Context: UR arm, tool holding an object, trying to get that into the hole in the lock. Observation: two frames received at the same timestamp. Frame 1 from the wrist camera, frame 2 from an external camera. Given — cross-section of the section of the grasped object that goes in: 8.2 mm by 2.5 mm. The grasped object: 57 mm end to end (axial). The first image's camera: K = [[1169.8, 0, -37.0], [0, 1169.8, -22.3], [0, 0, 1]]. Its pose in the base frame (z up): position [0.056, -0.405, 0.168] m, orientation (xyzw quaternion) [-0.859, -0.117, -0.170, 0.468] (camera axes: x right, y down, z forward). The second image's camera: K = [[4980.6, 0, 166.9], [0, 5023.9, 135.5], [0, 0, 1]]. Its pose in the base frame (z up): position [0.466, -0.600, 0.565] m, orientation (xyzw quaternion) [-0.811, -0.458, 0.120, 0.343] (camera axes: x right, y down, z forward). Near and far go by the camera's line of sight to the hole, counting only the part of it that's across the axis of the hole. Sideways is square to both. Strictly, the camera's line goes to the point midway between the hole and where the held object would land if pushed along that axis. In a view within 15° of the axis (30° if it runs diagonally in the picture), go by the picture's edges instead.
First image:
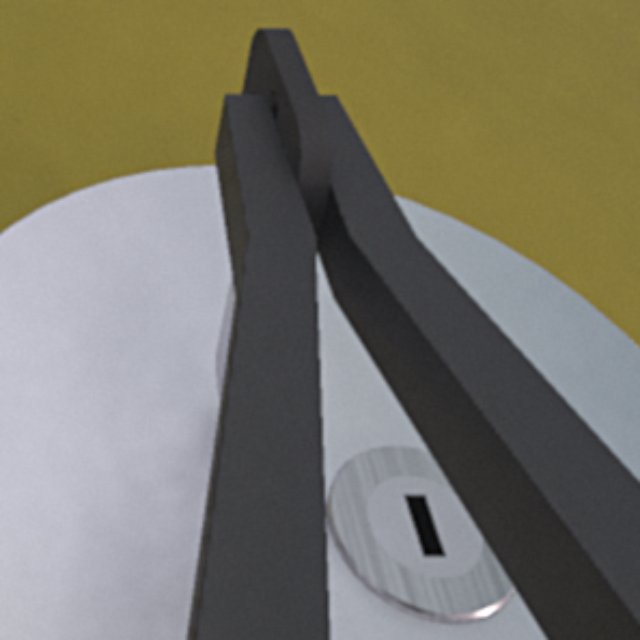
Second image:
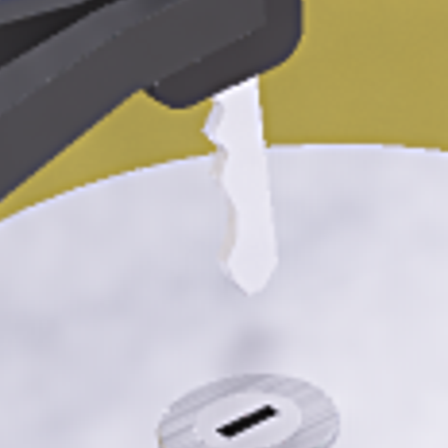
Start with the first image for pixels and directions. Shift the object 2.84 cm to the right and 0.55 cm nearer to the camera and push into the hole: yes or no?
Yes. It's already straight, so go ahead.
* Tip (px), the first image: (226, 393)
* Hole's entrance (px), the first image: (424, 525)
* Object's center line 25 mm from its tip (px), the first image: (253, 268)
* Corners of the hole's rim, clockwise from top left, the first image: (403, 494), (425, 494), (446, 557), (423, 556)
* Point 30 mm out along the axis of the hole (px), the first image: (483, 373)
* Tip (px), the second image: (250, 288)
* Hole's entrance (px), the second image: (247, 421)
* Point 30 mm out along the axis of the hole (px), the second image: (223, 223)
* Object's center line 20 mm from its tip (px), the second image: (235, 160)
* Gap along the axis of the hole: 0.27 cm
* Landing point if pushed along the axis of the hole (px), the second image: (252, 305)
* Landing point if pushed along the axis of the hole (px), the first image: (223, 405)
